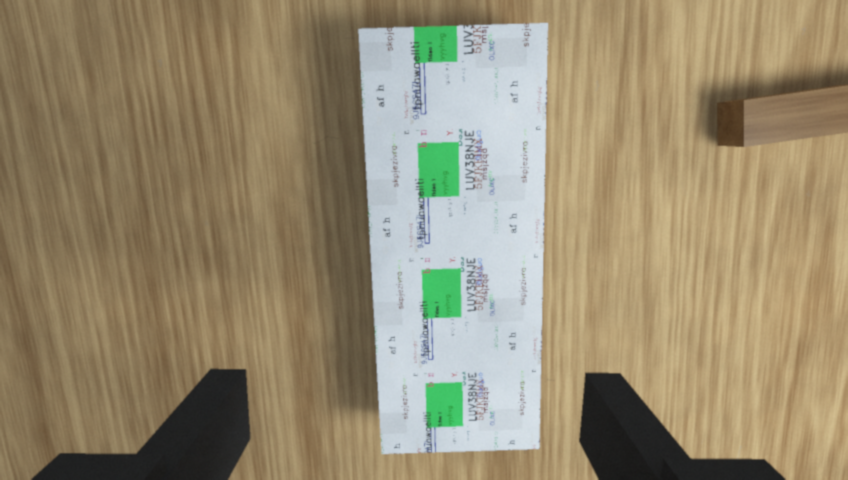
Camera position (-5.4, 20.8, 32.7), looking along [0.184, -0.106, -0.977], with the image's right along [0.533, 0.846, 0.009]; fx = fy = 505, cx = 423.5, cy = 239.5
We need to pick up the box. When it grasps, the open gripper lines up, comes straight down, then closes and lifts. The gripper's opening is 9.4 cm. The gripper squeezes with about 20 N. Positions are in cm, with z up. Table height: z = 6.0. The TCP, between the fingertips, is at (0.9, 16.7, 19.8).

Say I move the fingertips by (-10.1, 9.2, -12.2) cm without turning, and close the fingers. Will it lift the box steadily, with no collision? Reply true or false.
false

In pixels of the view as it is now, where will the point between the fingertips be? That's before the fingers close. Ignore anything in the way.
(468, 0)

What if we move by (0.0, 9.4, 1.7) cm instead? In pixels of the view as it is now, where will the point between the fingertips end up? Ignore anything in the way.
(759, 245)

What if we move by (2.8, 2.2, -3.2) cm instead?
(513, 385)

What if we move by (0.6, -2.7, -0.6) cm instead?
(351, 451)

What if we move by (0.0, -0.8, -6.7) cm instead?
(401, 327)
